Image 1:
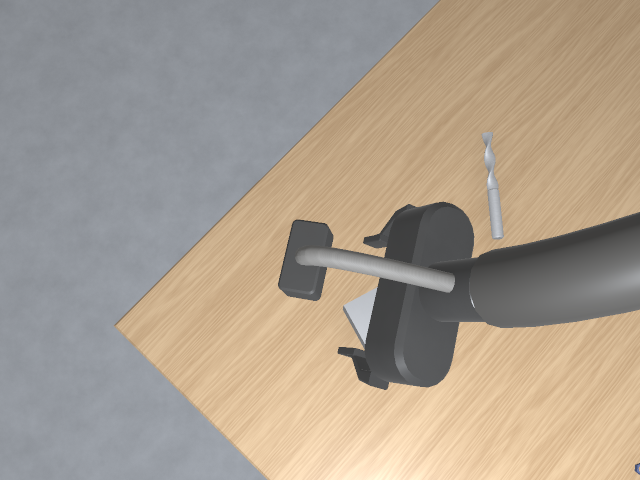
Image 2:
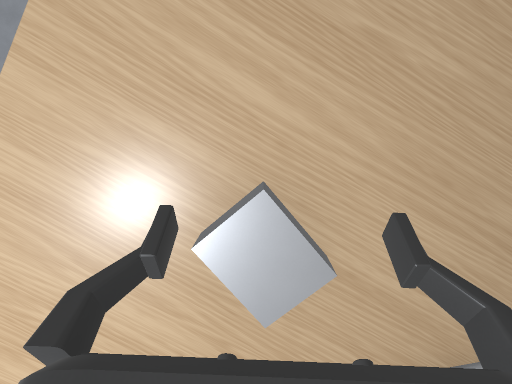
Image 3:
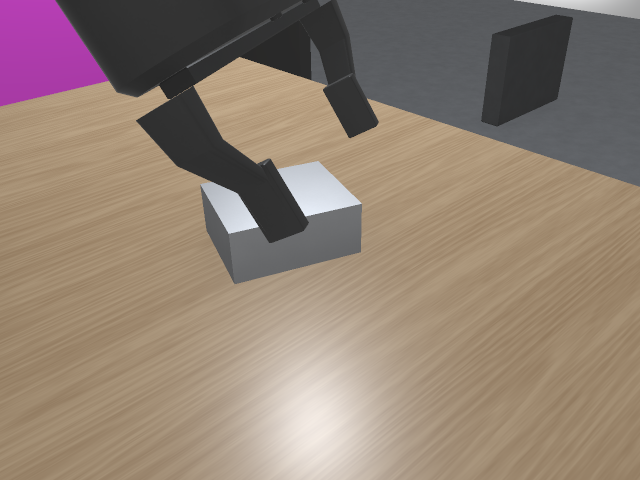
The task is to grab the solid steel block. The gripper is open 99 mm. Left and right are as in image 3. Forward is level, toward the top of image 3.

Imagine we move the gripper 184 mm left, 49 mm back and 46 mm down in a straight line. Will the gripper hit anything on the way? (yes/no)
yes
